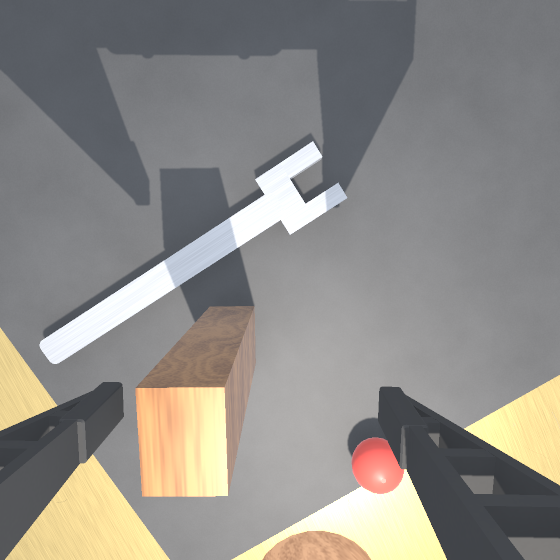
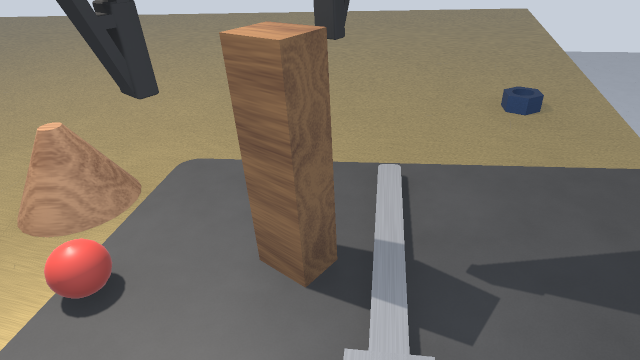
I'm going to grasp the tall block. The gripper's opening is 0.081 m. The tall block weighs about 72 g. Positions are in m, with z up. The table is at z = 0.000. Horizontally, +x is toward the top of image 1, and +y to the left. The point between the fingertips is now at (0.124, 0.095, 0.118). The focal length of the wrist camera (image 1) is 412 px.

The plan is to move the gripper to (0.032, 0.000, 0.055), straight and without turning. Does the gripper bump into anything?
Yes
